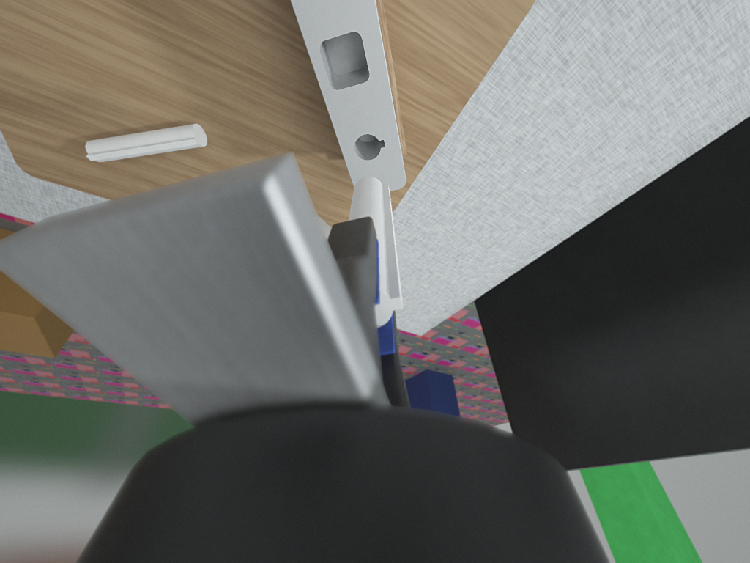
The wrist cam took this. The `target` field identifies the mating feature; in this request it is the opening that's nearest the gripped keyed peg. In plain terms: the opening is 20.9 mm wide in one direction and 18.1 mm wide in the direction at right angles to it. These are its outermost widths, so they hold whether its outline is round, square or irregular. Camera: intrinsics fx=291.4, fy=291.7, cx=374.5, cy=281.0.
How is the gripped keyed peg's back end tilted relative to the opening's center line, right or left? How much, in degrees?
left, 1°
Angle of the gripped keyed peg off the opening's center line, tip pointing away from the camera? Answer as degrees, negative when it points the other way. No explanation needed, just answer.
14
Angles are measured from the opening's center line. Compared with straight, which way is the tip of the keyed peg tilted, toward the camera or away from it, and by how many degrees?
Away from the camera, 14°
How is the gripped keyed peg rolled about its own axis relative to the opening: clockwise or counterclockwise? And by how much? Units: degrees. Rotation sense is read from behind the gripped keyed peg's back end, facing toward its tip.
0°
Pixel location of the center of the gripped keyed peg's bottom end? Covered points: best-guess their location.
[368, 192]
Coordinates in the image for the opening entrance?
[367, 147]
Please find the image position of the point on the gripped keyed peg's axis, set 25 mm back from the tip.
[368, 210]
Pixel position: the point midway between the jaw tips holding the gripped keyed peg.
[365, 267]
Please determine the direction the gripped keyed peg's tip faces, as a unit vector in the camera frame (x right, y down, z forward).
[0.00, -0.60, 0.80]
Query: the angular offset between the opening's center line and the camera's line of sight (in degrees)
27°
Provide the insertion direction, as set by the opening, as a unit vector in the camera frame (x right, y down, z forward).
[-0.03, -0.78, 0.62]
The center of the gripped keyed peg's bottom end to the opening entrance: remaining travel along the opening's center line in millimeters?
52.6 mm
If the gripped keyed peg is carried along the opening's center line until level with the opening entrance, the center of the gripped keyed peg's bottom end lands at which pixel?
[367, 146]
